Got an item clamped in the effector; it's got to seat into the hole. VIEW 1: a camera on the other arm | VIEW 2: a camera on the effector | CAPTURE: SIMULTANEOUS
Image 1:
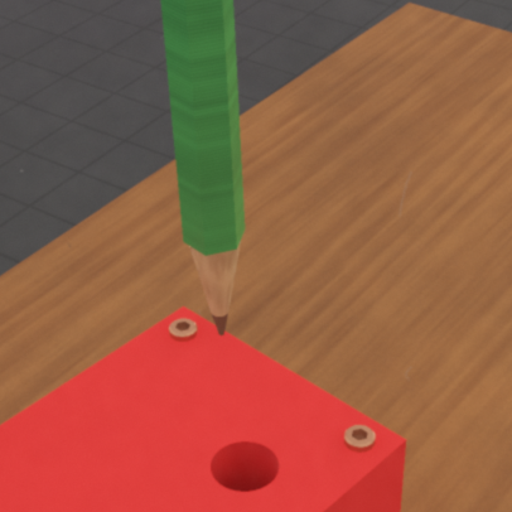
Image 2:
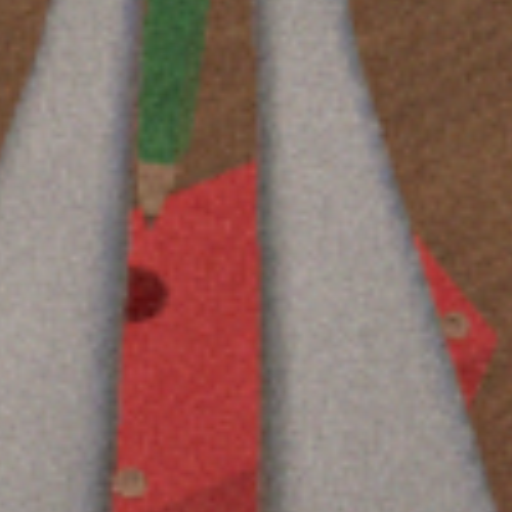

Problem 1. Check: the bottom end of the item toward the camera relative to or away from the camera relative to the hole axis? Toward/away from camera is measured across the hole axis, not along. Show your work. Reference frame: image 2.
Image 2: leading end at (149, 228), hole at (134, 294)
Image 1: leading end at (221, 333), hole at (244, 466)
Let g be the gap along the axis, d the offset away from image 2's camera, and s the offset to the right in image 2
s ≈ 2.1 mm
In image 2 it looks 10.1 mm out along the axis: 0.53 g + 0.85 d - 0.01 s = 10.1
In image 1 it looks 19.8 mm out along the axis: 0.7 g - 0.68 d - 0.22 s = 19.8
Solving: g = 25.2 mm, d = -3.8 mm
Answer: toward
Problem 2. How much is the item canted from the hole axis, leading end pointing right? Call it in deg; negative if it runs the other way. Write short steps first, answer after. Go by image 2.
Leading end at (149, 228)
30 mm back along its center line: (163, 92)
If it were straight, that would be at (152, 101)
The difference has a component of 11.7 px right
At about 7.49 px/mm, that's 11.7 / 7.49 = 1.6 mm
Its top leans asin(1.6 / 30) = 3° that way, so its leading end points left
Answer: -3
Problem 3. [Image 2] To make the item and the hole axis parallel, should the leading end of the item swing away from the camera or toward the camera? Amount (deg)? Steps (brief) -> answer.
Leading end at (149, 228)
30 mm back along its center line: (163, 92)
If it were straight, that would be at (152, 101)
The difference has a component of 10.7 px away from the camera
At about 5.64 px/mm, that's 10.7 / 5.64 = 1.9 mm
Its top leans asin(1.9 / 30) = 4° that way, so its leading end points toward the camera
Answer: away, 4°
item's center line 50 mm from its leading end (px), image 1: (201, 50)
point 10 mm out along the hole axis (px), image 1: (244, 420)
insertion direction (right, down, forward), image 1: [0.01, 0.82, 0.57]
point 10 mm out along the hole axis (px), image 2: (134, 261)
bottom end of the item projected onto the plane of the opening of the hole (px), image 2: (147, 313)
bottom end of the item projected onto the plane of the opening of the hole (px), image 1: (224, 453)
